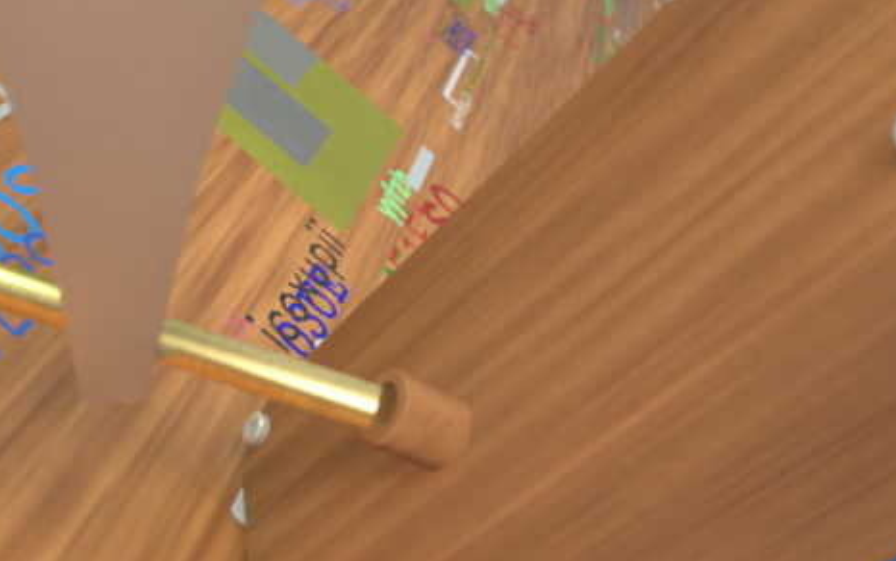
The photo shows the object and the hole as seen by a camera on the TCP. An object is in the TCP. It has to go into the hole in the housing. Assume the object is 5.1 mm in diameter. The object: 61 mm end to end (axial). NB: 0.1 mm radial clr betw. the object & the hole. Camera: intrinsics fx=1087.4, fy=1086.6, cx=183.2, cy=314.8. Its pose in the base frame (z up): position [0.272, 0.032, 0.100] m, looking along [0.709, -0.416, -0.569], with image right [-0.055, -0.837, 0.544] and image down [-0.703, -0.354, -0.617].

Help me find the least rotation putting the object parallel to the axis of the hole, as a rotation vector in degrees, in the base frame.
[25, -1, 22]
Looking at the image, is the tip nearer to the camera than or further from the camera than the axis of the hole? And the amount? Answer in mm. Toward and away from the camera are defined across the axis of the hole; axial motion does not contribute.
nearer, 1.5 mm
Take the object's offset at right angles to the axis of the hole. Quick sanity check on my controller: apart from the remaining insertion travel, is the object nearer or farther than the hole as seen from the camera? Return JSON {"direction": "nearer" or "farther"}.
{"direction": "nearer"}
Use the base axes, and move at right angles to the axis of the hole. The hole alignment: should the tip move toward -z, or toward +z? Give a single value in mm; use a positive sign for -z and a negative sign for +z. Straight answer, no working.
0.4
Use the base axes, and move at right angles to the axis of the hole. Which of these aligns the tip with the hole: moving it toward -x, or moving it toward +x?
+x
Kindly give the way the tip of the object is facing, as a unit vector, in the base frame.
[-0.39, -0.82, 0.42]
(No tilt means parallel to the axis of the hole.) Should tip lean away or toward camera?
away
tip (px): (374, 408)
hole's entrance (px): (380, 405)
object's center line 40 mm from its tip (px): (26, 294)
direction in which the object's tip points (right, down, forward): [0.94, 0.30, -0.17]
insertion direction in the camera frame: [0.84, 0.38, 0.39]
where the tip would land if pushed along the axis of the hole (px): (385, 414)
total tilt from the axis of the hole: 33 deg
